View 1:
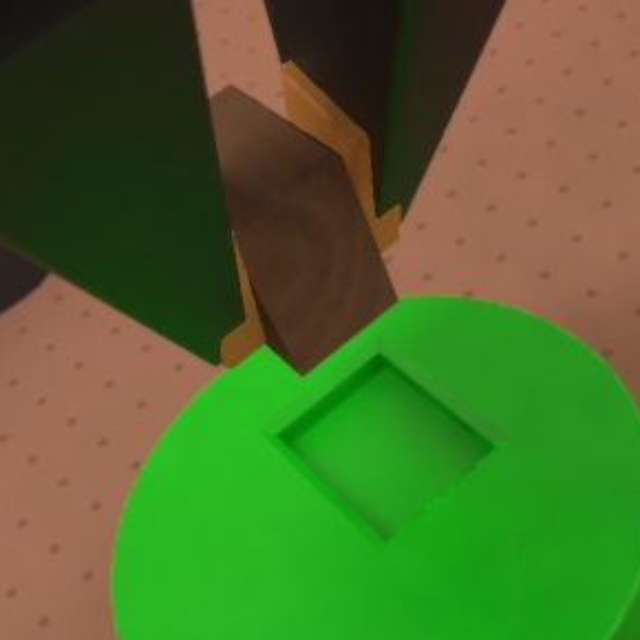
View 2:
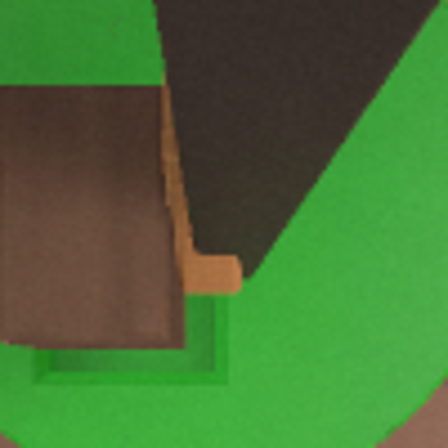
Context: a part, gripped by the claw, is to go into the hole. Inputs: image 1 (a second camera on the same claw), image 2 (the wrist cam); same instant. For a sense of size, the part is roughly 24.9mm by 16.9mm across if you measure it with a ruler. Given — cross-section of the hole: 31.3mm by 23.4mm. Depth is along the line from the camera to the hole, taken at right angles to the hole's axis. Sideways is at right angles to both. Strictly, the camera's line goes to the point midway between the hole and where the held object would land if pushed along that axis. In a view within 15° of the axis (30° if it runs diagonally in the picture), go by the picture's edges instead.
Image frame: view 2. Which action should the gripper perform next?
It's lined up and straight, so guide it straight in.
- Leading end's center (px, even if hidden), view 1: (302, 301)
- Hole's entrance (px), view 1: (378, 433)
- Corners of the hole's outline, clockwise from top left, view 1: (271, 428), (375, 344), (493, 438), (381, 534)
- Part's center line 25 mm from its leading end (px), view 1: (233, 163)
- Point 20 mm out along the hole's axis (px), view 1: (340, 355)
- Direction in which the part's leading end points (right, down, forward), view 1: [0.25, 0.58, 0.78]
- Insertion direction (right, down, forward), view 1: [0.25, 0.58, 0.78]
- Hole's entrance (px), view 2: (130, 259)
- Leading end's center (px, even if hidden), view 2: (113, 242)
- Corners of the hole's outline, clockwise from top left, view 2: (46, 147), (213, 147), (213, 370), (48, 370)
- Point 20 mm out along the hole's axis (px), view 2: (113, 244)
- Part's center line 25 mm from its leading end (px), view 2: (82, 215)
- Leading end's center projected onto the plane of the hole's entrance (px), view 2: (140, 267)
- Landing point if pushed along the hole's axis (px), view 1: (368, 434)

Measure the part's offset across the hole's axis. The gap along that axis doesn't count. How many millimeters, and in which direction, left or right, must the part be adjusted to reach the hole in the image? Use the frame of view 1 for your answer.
2 mm, right

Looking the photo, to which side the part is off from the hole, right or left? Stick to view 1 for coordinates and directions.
Left
